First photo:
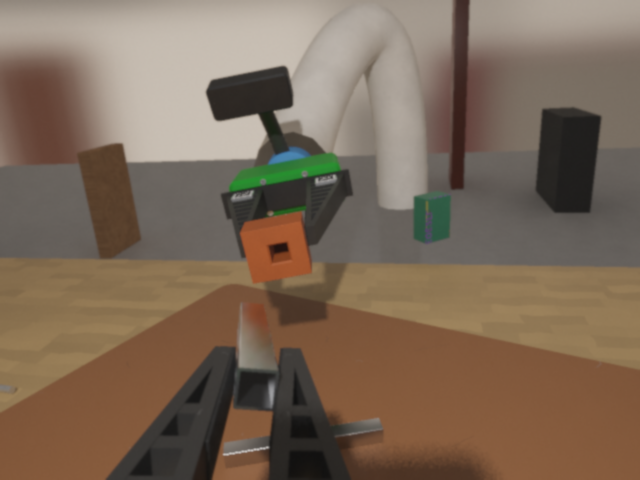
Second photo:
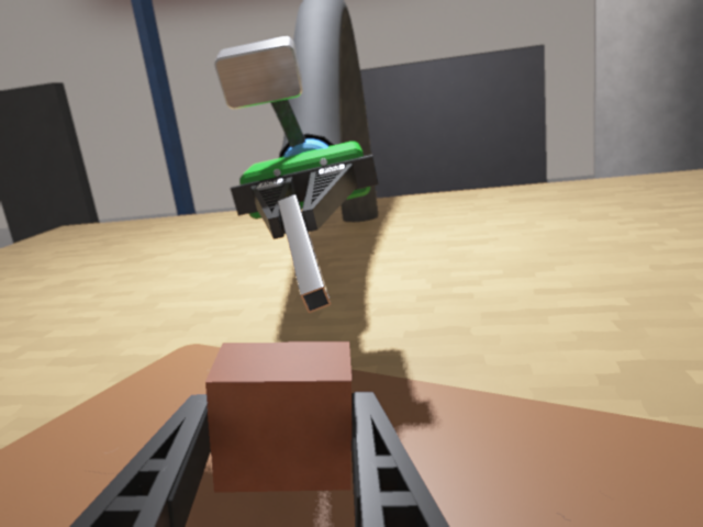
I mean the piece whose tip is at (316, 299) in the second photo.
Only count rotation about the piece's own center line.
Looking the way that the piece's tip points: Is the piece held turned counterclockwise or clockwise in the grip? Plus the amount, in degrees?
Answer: 5° clockwise
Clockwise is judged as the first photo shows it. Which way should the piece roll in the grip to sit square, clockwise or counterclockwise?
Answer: Counterclockwise
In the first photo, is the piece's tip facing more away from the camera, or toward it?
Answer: Away
